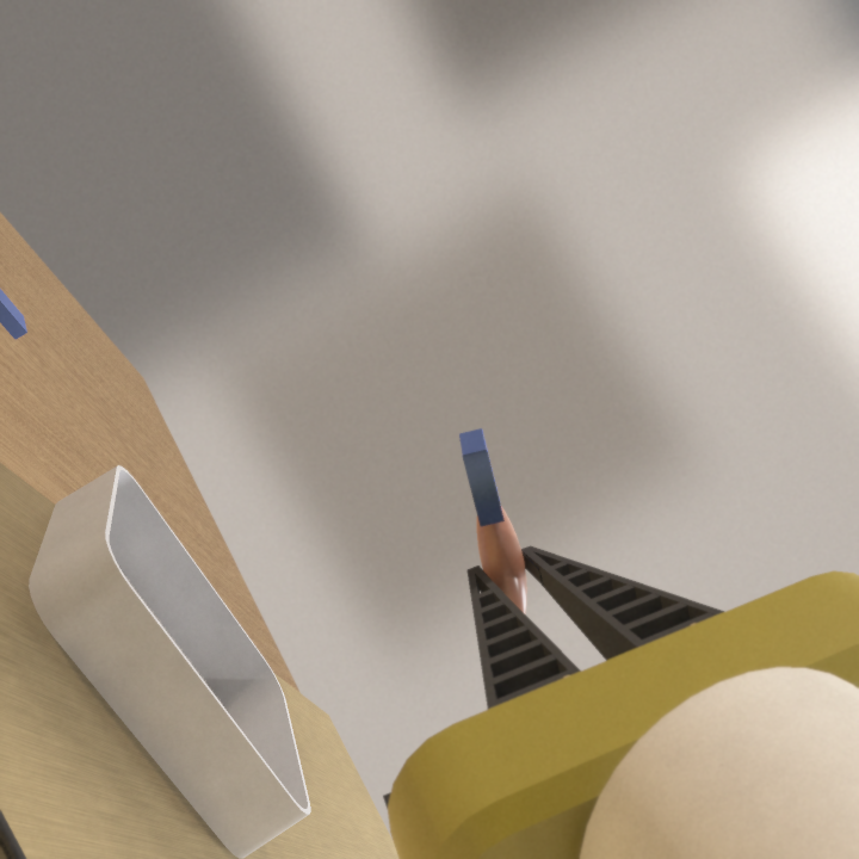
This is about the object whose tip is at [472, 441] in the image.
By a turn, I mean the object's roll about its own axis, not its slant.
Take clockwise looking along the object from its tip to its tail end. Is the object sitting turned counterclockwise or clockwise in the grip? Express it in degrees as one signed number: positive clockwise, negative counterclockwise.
15.9
